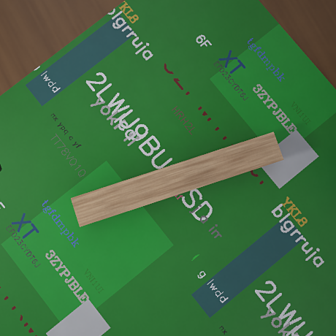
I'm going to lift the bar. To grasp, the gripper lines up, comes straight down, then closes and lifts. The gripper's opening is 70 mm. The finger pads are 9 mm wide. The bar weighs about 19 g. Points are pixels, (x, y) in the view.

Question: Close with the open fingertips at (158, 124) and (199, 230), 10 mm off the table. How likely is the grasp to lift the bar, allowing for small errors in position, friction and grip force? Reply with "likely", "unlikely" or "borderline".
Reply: borderline
